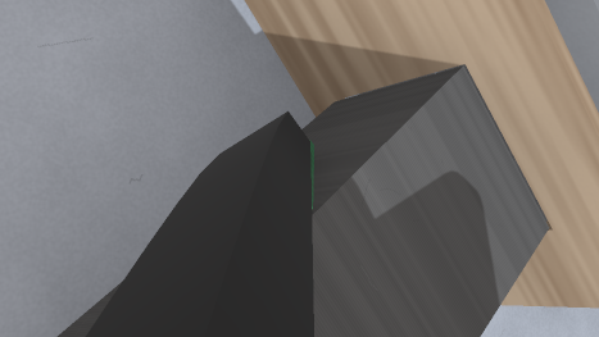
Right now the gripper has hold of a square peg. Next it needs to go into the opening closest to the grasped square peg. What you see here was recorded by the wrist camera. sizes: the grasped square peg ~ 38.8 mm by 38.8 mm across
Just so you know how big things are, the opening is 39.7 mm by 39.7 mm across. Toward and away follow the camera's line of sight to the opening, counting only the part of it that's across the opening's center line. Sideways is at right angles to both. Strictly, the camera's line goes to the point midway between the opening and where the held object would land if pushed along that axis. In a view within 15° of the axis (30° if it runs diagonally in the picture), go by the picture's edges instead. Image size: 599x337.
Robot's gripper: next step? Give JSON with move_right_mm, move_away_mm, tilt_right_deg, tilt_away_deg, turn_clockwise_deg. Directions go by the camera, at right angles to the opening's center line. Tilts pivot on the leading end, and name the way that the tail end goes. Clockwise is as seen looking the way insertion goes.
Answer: {"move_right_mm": 0.2, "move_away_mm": 0.1, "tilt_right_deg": 0, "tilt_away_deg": 0, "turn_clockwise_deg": 0}
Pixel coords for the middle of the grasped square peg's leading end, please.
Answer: [436, 161]
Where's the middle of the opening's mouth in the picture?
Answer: [437, 162]
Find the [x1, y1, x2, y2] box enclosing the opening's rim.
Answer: [333, 63, 552, 238]
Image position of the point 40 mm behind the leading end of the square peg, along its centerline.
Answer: [321, 289]
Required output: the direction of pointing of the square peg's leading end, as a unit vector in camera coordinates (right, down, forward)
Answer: [0.53, -0.52, 0.67]
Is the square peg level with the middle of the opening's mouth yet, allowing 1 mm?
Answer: yes
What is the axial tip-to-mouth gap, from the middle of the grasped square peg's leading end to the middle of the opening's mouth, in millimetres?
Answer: 0 mm
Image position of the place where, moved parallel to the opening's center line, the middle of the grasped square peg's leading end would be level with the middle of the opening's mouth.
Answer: [436, 161]
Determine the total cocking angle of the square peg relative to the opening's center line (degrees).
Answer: 0°
